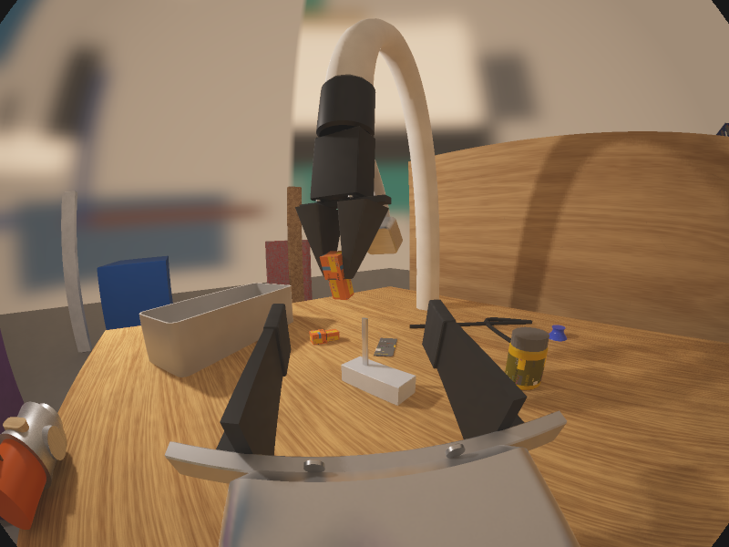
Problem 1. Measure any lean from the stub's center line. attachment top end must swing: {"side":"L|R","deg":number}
{"side":"R","deg":10.6}
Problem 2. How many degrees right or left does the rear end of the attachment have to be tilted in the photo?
10.6° right.
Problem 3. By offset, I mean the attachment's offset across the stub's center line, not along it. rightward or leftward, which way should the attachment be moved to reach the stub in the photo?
rightward
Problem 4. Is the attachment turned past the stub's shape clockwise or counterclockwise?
counterclockwise
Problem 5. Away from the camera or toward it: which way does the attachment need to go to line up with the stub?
away
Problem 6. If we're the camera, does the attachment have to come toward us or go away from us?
away from us
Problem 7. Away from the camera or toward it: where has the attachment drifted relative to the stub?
Toward it
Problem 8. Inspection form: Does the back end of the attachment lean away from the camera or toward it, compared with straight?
The back end leans 11.0° toward the camera.
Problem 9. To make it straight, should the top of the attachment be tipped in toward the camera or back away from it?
It should be tipped 11.0 degrees back away from the camera.
